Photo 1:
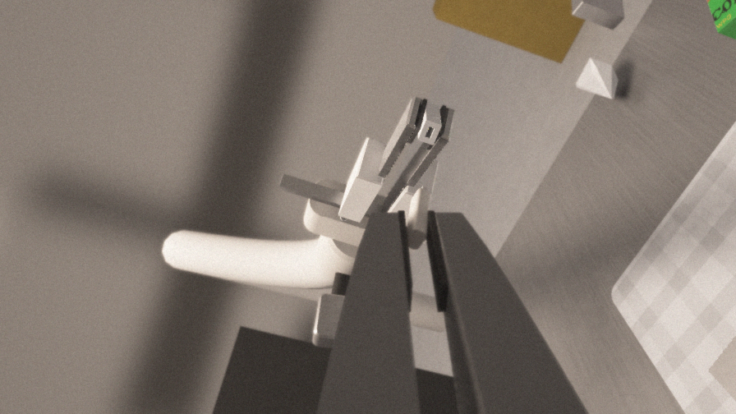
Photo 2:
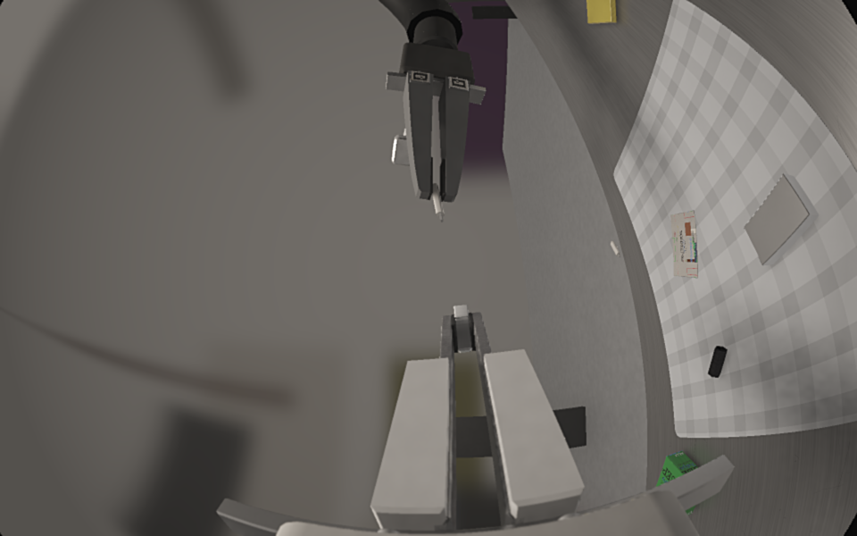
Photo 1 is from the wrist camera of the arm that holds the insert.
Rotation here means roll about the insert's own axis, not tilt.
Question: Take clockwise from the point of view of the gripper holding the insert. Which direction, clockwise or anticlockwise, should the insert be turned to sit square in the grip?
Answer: anticlockwise

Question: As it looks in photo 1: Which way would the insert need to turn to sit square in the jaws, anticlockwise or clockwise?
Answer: anticlockwise

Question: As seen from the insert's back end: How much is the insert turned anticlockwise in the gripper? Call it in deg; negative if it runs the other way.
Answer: -26
